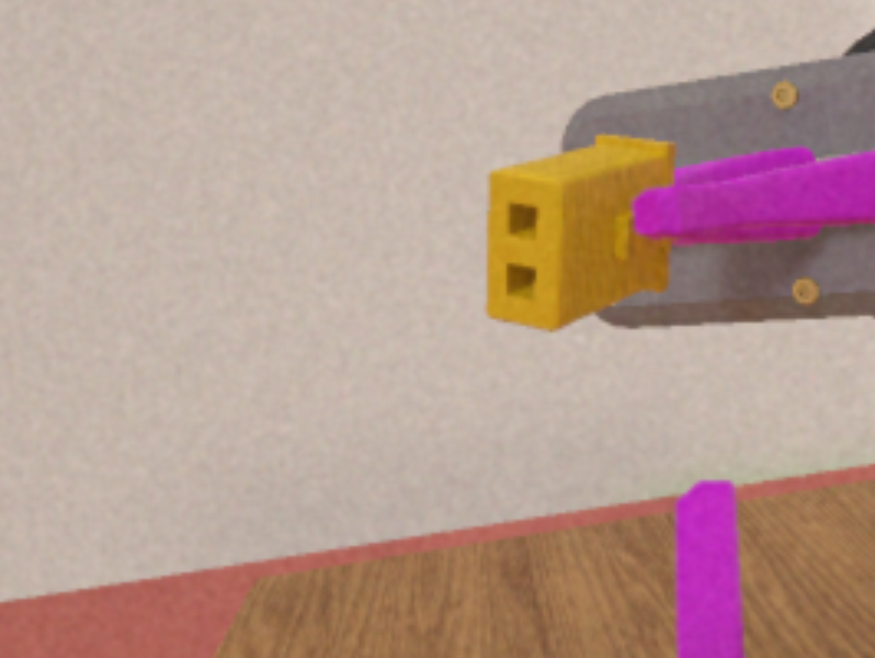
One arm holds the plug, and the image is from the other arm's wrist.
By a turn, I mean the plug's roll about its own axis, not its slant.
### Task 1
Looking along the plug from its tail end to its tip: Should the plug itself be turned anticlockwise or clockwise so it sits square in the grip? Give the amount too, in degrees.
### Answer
13.7° clockwise
